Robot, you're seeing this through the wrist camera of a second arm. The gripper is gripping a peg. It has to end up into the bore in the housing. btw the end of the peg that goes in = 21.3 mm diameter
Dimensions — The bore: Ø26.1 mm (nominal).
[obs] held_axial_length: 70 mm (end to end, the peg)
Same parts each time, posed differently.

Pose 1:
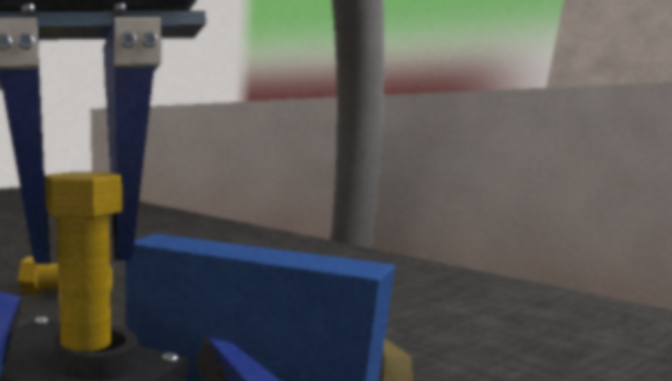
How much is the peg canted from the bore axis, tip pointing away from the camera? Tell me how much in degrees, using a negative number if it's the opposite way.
0
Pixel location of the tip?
x=85, y=341

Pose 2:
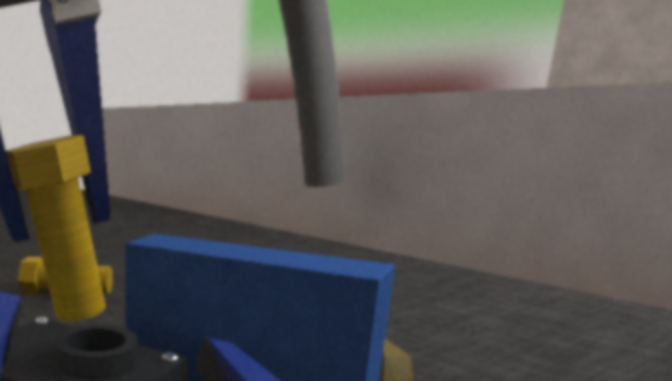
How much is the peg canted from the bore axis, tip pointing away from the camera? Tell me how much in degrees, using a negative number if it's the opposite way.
+2
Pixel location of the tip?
x=80, y=310

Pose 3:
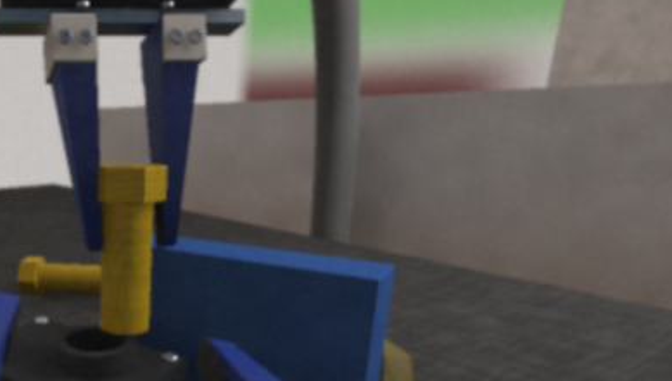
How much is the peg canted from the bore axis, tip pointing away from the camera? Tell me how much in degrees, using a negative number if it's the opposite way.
-2
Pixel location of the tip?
x=124, y=326

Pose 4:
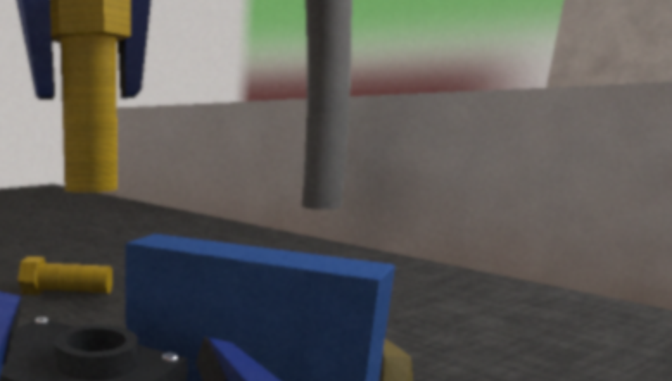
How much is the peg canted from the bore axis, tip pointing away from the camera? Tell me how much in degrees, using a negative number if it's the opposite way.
-1
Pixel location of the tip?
x=91, y=189

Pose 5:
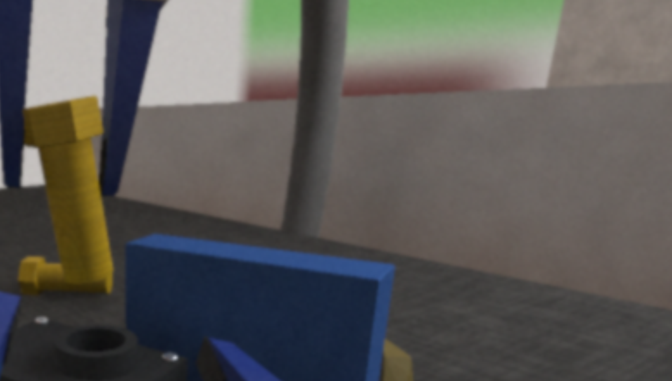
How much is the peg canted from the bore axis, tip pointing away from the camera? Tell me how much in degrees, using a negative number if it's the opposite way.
+3
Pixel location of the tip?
x=88, y=274

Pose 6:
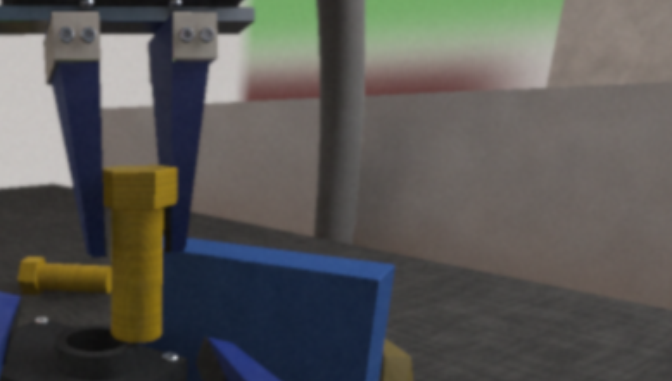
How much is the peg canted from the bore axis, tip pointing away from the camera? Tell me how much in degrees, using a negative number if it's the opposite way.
0
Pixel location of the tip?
x=136, y=332

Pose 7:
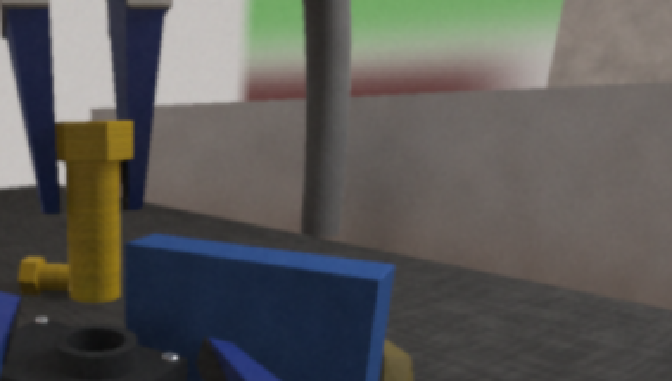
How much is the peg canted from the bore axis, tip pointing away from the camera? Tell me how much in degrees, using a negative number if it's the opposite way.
0
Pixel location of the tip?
x=94, y=294
